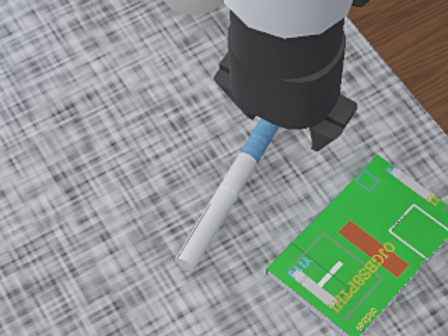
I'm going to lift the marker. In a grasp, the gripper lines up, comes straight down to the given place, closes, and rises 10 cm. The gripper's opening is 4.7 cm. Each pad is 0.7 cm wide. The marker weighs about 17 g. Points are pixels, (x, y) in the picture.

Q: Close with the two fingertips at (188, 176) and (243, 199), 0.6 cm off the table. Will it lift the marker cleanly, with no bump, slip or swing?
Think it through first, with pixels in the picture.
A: Way in: clear.
The fingers overlap it by 1.0 cm from their tips.
Width at the pads: 1.5 cm
Once gripped, the pads press on it head-on.
Weight: about 17 g
Center of mass: (229, 189), 0.2 cm horizontally from the middle of where it's gripped
The pads can hold that.
Answer: Yes.
